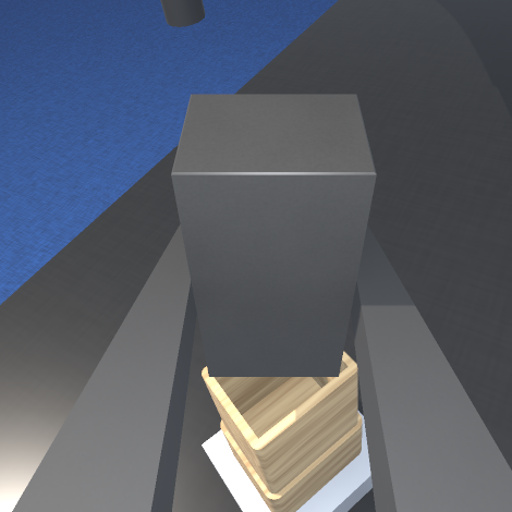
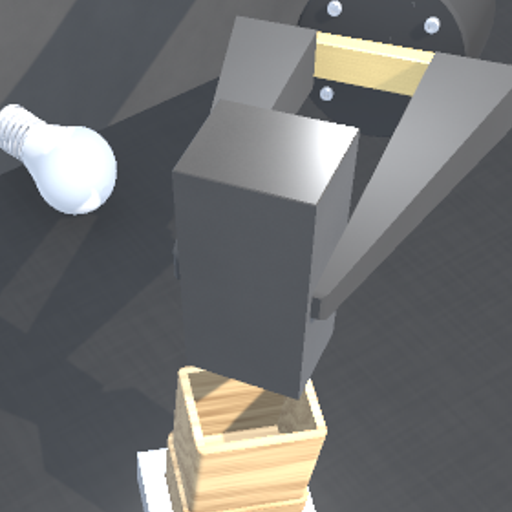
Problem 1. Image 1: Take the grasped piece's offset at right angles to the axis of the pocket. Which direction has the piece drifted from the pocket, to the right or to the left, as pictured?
It has drifted to the right.

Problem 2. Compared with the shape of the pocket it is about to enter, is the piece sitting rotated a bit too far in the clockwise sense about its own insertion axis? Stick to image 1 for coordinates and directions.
Yes

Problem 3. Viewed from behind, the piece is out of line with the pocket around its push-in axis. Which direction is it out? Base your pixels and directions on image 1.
Clockwise

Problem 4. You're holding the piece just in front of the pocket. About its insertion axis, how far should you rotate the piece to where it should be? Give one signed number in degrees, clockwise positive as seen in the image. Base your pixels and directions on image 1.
-37°

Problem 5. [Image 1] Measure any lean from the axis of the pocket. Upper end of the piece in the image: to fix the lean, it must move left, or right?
left

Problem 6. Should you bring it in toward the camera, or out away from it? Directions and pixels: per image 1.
Out away from it

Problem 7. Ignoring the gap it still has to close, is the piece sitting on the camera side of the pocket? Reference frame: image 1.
Yes

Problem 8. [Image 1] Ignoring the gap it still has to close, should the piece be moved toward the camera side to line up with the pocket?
No
